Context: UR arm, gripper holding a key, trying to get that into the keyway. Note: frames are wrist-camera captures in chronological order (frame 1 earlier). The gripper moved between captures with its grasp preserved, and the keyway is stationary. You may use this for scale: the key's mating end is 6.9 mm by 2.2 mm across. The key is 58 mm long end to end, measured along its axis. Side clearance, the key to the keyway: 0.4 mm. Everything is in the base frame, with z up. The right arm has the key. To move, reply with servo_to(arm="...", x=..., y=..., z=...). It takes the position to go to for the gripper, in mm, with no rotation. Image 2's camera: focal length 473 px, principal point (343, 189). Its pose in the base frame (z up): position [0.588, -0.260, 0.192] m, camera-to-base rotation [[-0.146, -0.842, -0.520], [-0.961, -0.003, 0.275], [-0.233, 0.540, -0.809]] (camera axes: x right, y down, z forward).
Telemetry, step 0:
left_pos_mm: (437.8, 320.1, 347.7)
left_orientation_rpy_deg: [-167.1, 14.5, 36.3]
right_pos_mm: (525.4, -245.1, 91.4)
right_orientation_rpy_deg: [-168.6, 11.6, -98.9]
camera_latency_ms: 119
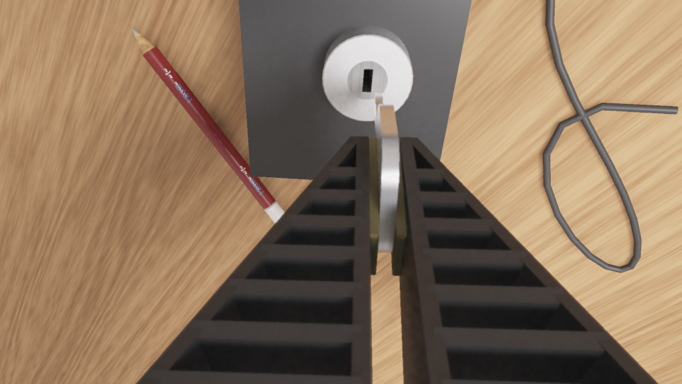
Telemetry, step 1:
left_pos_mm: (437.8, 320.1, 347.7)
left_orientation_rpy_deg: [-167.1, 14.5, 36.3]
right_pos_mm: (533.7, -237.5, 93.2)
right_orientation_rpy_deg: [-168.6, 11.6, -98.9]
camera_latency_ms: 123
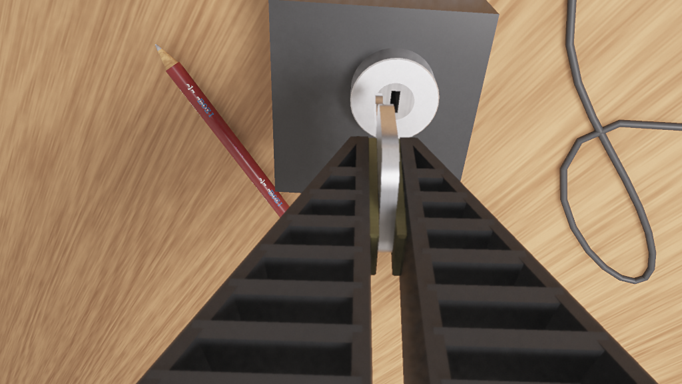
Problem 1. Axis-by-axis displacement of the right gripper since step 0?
(8.3, 7.6, 1.8)
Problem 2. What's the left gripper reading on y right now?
320.1
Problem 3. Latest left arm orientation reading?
[-167.1, 14.5, 36.3]
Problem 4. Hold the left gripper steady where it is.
servo_to(arm="left", x=437.8, y=320.1, z=347.7)
